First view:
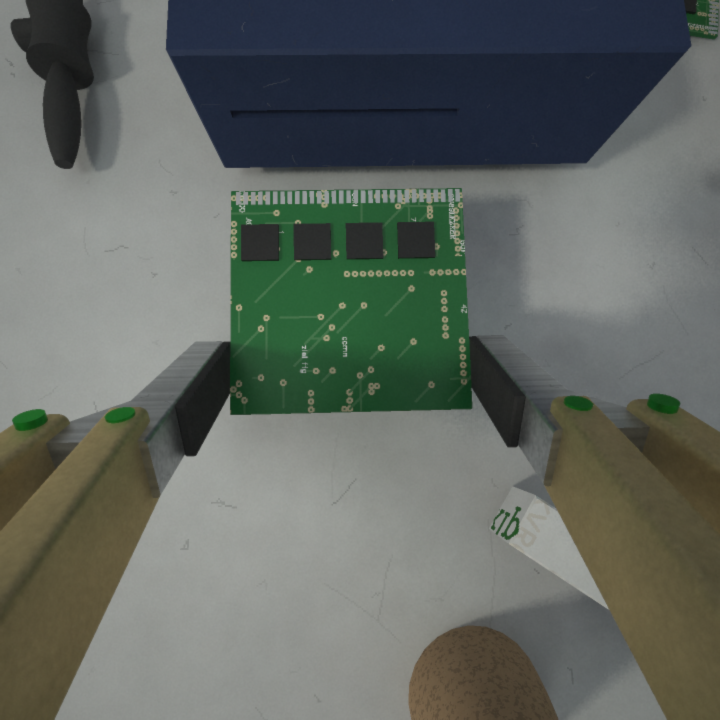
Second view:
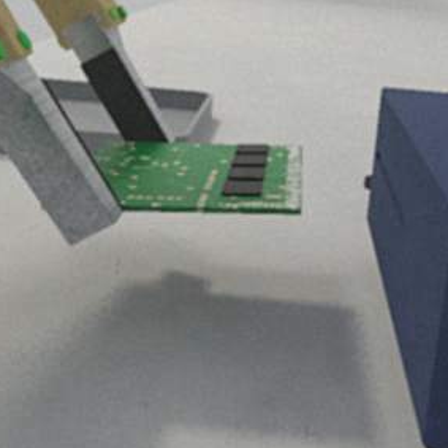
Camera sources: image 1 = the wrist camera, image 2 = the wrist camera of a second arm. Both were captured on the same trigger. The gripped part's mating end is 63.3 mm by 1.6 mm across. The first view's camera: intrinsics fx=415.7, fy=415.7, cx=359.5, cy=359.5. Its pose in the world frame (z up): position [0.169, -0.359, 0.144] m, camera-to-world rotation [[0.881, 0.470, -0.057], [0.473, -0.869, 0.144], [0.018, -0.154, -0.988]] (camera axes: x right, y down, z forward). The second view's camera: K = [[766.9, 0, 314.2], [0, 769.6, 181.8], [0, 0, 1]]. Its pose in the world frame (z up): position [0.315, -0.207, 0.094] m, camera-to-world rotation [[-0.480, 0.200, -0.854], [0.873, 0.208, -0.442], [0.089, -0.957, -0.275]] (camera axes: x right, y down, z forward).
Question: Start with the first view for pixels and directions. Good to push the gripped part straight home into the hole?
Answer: Not yet. Tilt the gripped part's back end 4° closer to the camera, pivoting on its leading end. Then guide it straight in.
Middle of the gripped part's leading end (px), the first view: (347, 190)
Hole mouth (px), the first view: (345, 113)
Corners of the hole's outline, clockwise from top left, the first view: (229, 110), (459, 108), (457, 116), (232, 118)
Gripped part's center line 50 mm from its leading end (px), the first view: (351, 371)
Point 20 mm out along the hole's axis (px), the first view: (347, 178)
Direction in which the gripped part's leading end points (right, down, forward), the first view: [-0.02, -1.00, 0.09]
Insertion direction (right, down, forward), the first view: [-0.03, -0.99, 0.15]
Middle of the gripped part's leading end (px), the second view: (301, 175)
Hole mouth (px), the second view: (388, 182)
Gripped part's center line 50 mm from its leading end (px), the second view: (118, 171)
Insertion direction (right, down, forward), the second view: [1.00, 0.08, 0.04]
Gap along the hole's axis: 24 mm
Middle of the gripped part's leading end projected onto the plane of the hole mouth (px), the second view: (388, 182)
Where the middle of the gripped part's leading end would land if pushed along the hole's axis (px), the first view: (345, 113)
